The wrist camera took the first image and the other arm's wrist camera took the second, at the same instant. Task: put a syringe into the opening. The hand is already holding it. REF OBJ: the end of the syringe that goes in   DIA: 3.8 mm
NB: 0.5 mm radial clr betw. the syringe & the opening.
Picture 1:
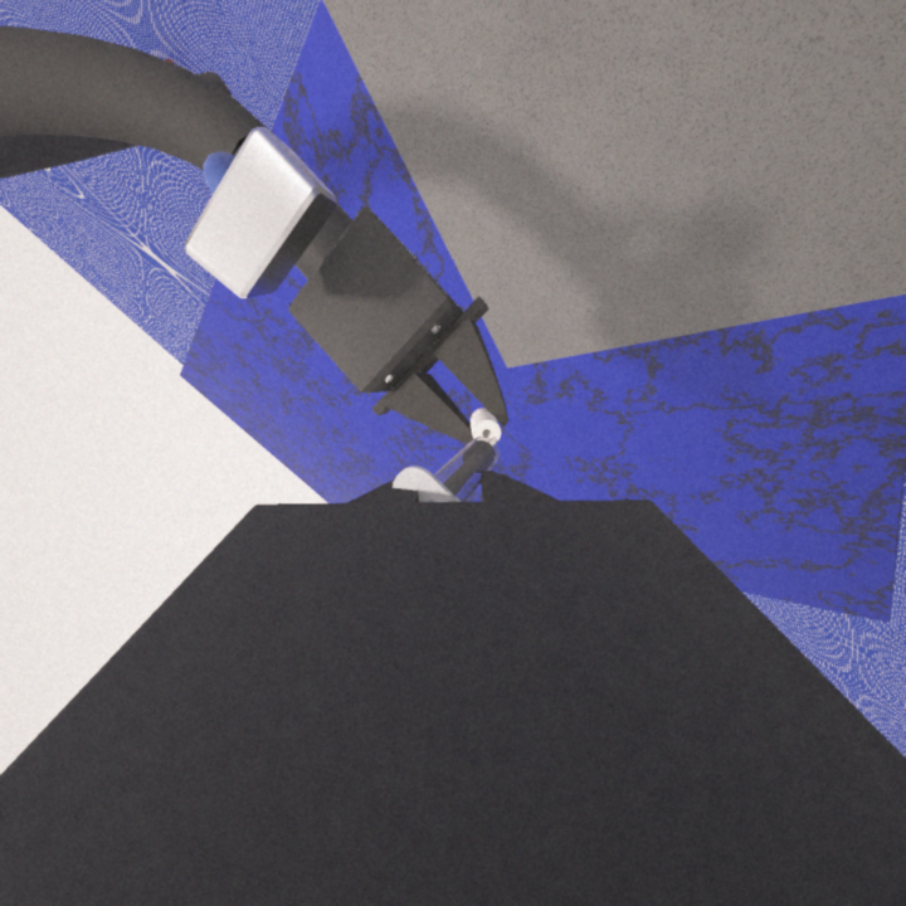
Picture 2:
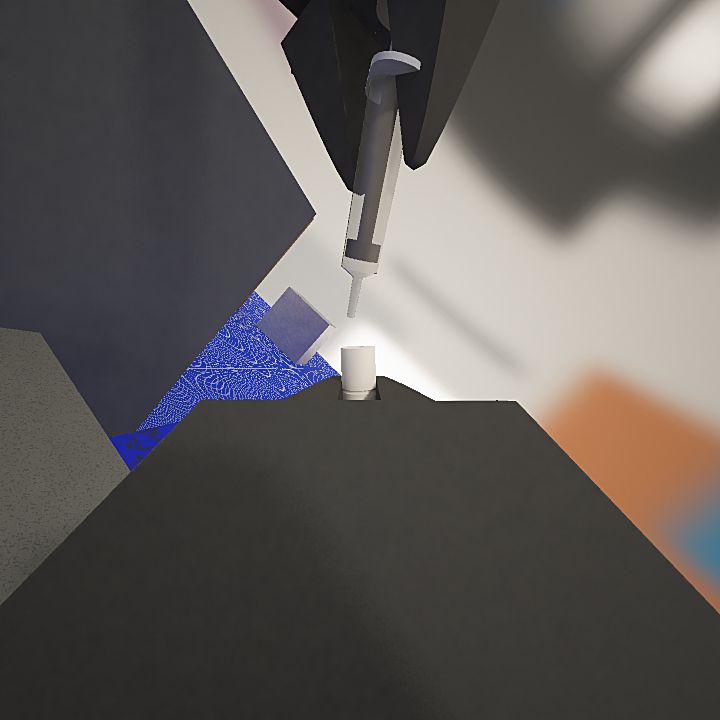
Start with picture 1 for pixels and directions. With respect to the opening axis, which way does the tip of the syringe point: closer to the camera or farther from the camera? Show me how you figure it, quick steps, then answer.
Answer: Tip at (494, 439)
50 mm back along its center line: (458, 479)
If it were straight, that would be at (511, 490)
The difference has a component of 21.7 px closer to the camera
At about 2.58 px/mm, that's 21.7 / 2.58 = 8.4 mm
Its rear end leans asin(8.4 / 50) = 10° that way, so its tip points farther from the camera
So: Farther

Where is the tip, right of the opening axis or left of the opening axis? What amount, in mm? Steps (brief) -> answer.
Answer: Tip at (494, 439), opening at (486, 433)
Gap along the axis ≈ 12.2 mm
Pushed straight in, it lands at (491, 431)
Its miss has a component of 5.5 px right
Scale that way ≈ 1.98 px/mm
Offset = 5.5 / 1.98 = 2.8 mm
So: Right, 2.8 mm

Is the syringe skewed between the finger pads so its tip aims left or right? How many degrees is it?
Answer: Right, 21°

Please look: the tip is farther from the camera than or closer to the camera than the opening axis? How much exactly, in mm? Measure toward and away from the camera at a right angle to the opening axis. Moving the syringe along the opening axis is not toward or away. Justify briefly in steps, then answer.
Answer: Picture 1: tip at (494, 439), opening at (486, 433)
Picture 2: tip at (350, 316), opening at (357, 346)
Let g be the gap along the axis, d the offset away from picture 1's camera, and s the offset to the right in picture 1
s ≈ 2.8 mm
In picture 1 it looks 3.9 mm out along the axis: 0.34 g + 0.94 d - 0.02 s = 3.9
In picture 2 it looks 12.2 mm out along the axis: 1.0 g + 0.07 d + 0.04 s = 12.2
Solving: g = 12.1 mm, d = -0.2 mm
So: Closer, 0.2 mm

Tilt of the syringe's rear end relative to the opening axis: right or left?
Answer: Left

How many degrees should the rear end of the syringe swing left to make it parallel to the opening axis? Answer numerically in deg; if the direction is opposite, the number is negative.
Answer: -19

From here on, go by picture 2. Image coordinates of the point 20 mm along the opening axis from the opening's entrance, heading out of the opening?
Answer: (356, 296)

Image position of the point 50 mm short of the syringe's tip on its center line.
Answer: (377, 171)

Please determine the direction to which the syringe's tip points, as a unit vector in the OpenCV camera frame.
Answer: [-0.19, 0.89, 0.41]

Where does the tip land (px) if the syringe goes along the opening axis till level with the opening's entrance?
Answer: (351, 346)

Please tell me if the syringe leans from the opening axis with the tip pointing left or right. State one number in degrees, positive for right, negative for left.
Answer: -12

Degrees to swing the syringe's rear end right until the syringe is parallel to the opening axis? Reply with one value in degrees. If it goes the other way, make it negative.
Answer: -12

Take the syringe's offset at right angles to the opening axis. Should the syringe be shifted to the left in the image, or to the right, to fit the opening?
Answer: It should be shifted to the right.

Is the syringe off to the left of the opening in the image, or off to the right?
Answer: It's off to the left.
